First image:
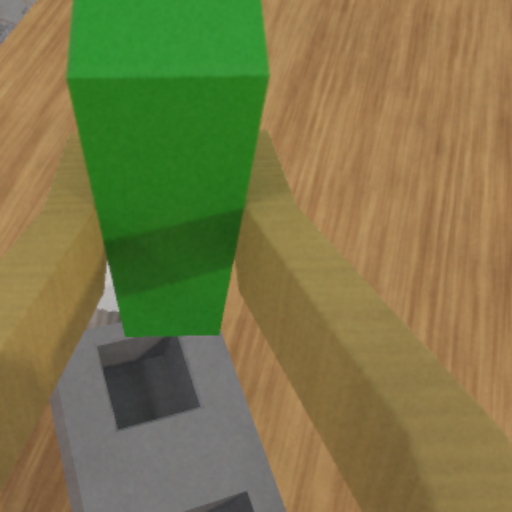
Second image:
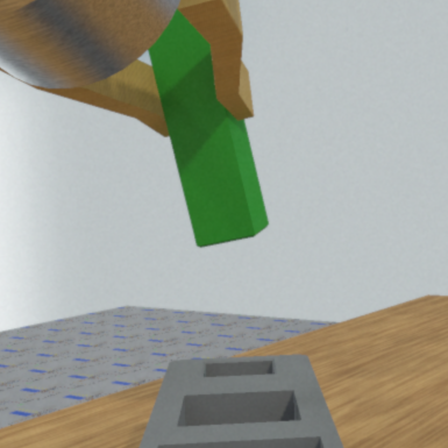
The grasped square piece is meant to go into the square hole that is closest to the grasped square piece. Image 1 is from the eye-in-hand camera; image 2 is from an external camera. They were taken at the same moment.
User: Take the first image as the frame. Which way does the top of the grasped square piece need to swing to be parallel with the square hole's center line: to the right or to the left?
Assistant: Right
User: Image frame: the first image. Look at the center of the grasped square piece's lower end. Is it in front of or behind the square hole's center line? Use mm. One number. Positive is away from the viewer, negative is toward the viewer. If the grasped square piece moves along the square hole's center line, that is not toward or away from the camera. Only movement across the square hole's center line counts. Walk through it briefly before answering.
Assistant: The first image: tip at [171, 292], square hole at [148, 375]
The second image: tip at [234, 237], square hole at [238, 367]
Let g be the gap along the axis, d the offset away from the first image's camera, and s the offset to the right in the first image
s ≈ -3.0 mm
In the first image it looks 25.1 mm out along the axis: 0.36 g + 0.93 d + 0.02 s = 25.1
In the second image it looks 59.7 mm out along the axis: 0.98 g + 0.17 d - 0.13 s = 59.7
Solving: g = 59.8 mm, d = 3.9 mm
Answer: 3.9
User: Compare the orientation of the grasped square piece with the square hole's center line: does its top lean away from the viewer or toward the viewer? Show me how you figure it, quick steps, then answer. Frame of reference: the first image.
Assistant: Tip at [171, 292]
50 mm back along its center line: [170, 220]
If it were straight, that would be at [205, 202]
The difference has a component of 27.4 px toward the viewer
At about 3.34 px/mm, that's 27.4 / 3.34 = 8.2 mm
Its top leans asin(8.2 / 50) = 9° that way, so its tip points away from the viewer
Answer: Toward
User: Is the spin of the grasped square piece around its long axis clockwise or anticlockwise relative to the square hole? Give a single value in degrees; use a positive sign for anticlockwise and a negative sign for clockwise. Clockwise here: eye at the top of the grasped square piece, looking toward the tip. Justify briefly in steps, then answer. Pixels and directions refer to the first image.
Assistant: Across its tip, its midline runs from [130, 293] to [212, 291]
Matched to the square hole, that would run from [131, 304] to [210, 280]
So it's rolled about 16° clockwise
Answer: -16
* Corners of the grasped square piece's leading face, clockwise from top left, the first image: [130, 254], [211, 253], [214, 332], [129, 334]
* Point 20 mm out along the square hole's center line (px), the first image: [156, 355]
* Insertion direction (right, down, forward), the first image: [-0.18, 0.59, 0.79]
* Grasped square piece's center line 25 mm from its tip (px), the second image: [221, 184]
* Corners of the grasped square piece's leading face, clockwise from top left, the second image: [200, 247], [216, 237], [266, 227], [253, 237]
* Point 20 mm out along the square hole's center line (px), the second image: [237, 324]
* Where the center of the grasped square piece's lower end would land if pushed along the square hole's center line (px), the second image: [238, 365]
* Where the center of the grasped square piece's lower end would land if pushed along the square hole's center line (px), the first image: [144, 362]
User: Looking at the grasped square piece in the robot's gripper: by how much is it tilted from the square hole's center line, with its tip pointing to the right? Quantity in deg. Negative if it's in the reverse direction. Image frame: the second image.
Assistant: 12
